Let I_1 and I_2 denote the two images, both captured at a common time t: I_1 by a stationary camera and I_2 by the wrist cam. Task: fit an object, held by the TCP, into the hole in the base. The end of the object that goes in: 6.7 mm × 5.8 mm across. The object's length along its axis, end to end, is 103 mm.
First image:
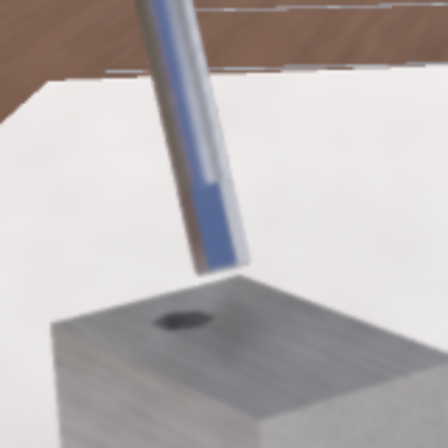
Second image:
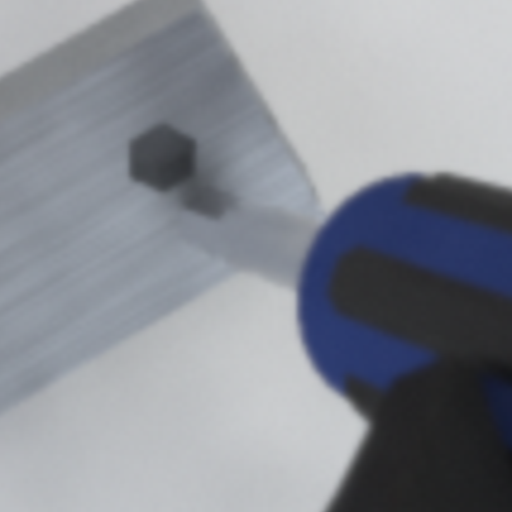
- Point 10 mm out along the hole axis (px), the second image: (168, 189)
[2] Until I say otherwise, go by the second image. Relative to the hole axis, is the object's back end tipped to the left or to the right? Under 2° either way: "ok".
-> Right
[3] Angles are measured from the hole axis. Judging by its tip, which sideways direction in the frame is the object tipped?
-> Left
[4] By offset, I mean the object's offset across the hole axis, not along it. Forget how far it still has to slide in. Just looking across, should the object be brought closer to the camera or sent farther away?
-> closer
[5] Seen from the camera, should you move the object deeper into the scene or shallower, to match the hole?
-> Shallower
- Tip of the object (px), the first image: (224, 271)
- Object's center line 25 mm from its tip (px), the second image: (319, 260)
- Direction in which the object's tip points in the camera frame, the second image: [-0.55, -0.05, 0.83]
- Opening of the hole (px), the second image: (162, 158)
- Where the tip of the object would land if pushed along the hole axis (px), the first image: (226, 306)
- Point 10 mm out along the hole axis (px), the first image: (176, 235)
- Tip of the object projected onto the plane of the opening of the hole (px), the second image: (203, 205)
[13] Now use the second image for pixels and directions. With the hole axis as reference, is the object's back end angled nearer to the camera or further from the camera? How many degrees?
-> 5° nearer
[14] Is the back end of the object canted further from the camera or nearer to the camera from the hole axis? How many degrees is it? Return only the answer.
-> 5° nearer
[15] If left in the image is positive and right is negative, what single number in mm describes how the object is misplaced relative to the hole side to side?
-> -2.8 mm
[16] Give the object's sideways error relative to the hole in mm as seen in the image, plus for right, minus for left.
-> +2.8 mm
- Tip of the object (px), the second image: (206, 219)
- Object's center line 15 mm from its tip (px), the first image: (195, 144)
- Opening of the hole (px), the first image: (183, 320)
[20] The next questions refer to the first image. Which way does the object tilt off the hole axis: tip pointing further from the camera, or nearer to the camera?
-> Nearer
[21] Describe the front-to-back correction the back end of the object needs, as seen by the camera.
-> Leaning toward the camera
